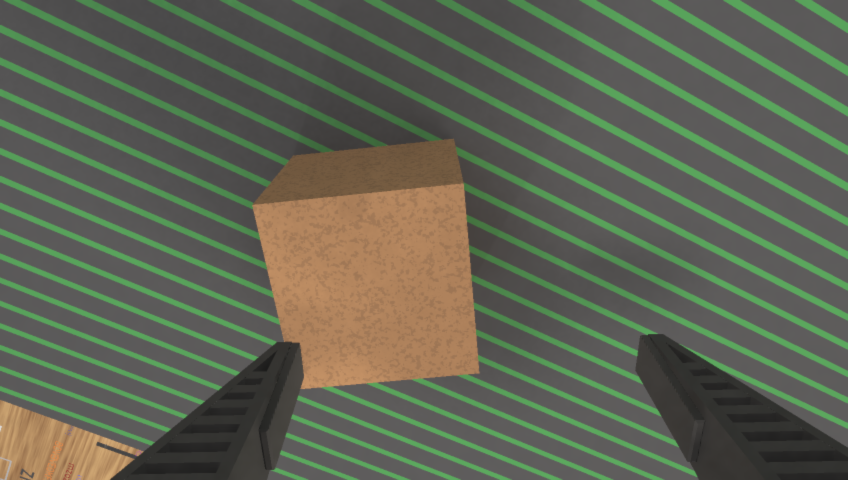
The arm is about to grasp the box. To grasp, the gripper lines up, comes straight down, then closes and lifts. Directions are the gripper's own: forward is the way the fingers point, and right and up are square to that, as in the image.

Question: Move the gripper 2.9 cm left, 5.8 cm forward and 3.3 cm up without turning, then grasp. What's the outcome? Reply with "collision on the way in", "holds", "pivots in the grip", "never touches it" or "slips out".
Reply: holds
